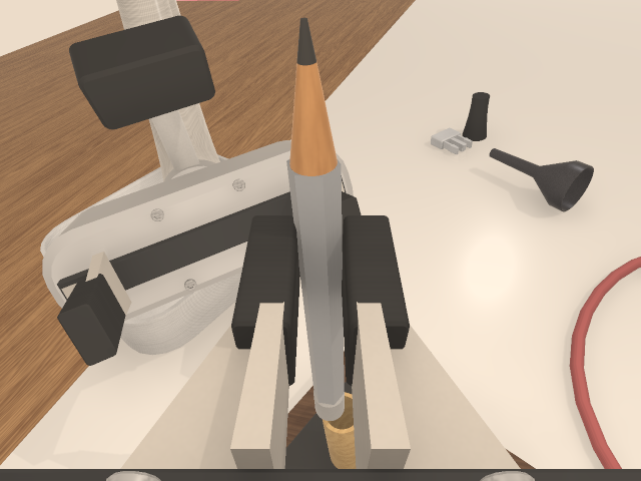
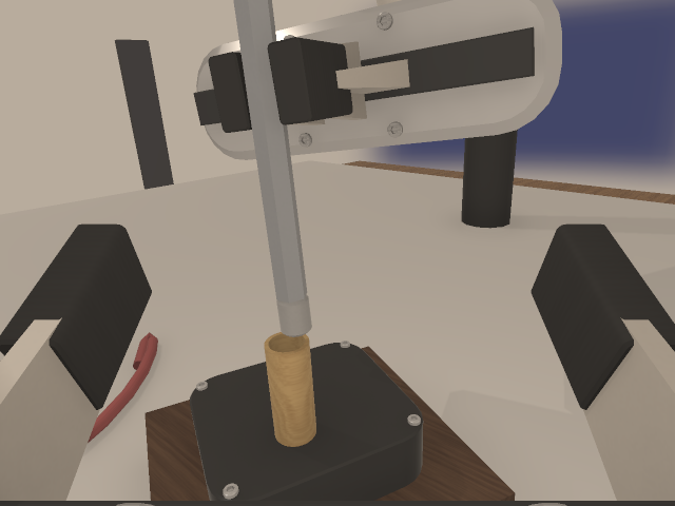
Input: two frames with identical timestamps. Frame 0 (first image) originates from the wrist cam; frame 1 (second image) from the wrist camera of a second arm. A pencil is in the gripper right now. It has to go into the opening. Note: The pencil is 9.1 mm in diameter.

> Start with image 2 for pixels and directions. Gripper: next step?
Tilt the pencil's top 2° nearer to the camera, pivoting on its lower end. Shift the pencil 3 mm to the left and 2 mm further from the camera. Then slide it straight in.
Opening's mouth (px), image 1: (342, 412)
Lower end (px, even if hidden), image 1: (329, 407)
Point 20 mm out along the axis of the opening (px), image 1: (337, 380)
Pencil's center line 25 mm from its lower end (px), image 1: (327, 366)
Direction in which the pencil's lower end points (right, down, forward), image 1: [0.05, 0.73, 0.68]
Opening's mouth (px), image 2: (286, 342)
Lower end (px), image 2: (296, 331)
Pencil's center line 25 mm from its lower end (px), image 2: (286, 249)
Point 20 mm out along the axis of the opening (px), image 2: (280, 280)
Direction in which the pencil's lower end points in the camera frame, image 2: [0.09, 0.95, 0.31]
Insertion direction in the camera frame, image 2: [0.05, 0.94, 0.34]
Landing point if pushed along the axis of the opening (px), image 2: (297, 343)
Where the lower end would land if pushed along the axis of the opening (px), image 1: (330, 413)
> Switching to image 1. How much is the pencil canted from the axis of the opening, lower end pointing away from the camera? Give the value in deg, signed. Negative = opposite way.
+1
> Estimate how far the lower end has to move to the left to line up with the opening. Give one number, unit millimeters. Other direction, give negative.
-4
